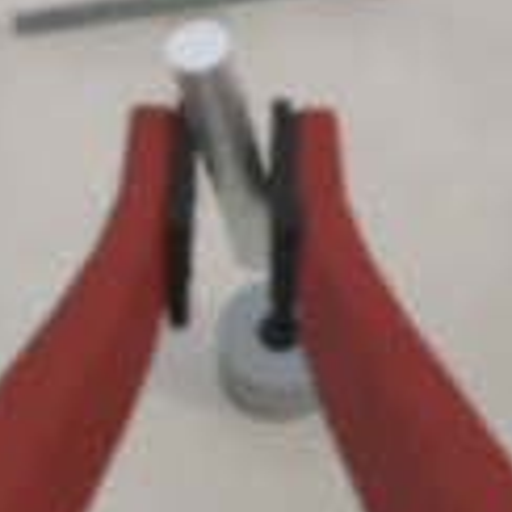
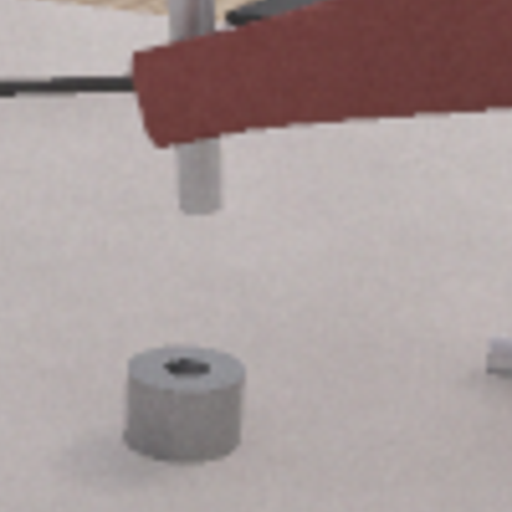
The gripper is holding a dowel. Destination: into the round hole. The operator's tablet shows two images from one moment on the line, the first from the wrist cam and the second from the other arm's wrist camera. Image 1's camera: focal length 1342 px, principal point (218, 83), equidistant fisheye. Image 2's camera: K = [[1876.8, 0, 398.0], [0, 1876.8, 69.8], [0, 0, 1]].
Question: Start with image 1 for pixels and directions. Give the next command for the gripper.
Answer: Tilt the dowel's upper end 11° right, pivoting on its lower end. Move the dowel 3.5 mm right and 3.7 mm away from the camera. Then slide it straight in.
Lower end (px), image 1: (259, 248)
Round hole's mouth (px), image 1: (279, 332)
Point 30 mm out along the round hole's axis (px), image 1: (289, 215)
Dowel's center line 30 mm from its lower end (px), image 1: (215, 101)
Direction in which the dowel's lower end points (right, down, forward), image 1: [0.18, 0.62, 0.76]
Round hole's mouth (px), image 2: (186, 367)
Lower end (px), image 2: (201, 205)
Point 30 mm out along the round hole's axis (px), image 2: (197, 179)
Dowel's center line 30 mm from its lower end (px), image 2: (191, 14)
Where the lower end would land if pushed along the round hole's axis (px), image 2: (190, 381)
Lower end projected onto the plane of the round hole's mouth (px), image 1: (254, 352)
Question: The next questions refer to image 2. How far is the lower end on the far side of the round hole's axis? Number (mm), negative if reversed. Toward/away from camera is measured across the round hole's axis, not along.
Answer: -5.0
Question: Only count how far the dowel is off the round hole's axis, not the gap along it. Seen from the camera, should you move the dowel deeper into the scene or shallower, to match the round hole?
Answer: Deeper
